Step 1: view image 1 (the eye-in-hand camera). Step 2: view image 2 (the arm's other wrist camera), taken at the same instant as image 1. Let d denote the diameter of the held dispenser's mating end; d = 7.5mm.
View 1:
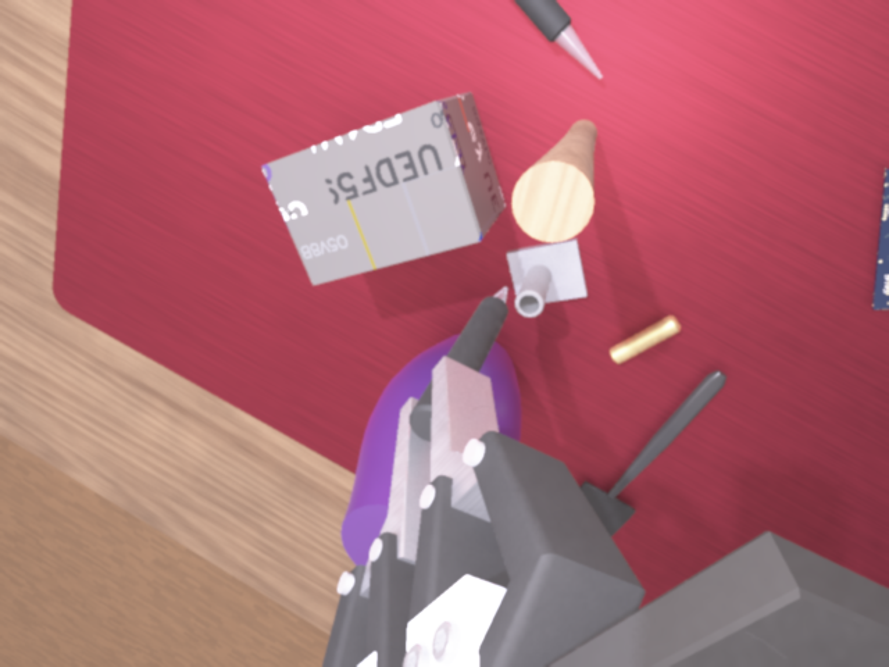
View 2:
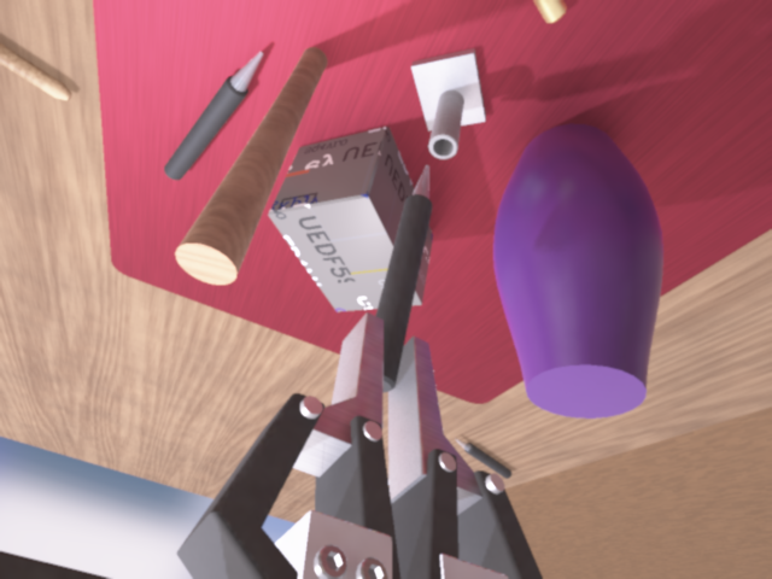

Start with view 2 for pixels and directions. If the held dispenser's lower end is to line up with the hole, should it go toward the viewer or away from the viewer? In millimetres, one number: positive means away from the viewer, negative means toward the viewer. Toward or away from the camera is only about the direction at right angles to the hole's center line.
-10.2

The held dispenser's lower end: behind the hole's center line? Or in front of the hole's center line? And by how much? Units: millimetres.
10.2 mm behind

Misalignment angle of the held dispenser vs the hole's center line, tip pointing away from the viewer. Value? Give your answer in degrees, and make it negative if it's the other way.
-1

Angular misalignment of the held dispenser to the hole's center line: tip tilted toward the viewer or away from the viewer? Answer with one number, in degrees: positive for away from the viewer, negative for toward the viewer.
-1

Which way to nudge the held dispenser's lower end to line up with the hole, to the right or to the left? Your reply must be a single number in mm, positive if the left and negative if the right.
-4.7

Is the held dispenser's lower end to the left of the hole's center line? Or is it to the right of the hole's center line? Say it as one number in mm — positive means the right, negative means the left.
-4.7

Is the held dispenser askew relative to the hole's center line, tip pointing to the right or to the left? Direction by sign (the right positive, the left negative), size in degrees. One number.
+1

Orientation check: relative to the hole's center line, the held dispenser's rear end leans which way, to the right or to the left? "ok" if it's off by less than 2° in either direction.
ok
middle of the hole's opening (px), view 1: [529, 304]
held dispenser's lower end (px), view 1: [505, 288]
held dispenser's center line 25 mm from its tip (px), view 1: [492, 312]
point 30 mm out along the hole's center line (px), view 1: [517, 337]
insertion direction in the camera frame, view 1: [0.27, -0.43, 0.86]
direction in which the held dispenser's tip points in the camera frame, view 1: [0.28, -0.41, 0.87]
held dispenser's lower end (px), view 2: [427, 166]
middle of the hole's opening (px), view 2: [443, 147]
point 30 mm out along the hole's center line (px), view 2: [434, 198]
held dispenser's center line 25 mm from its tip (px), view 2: [417, 209]
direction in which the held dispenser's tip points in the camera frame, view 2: [0.20, -0.78, 0.59]
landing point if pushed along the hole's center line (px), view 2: [427, 166]
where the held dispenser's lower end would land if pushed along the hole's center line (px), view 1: [505, 288]
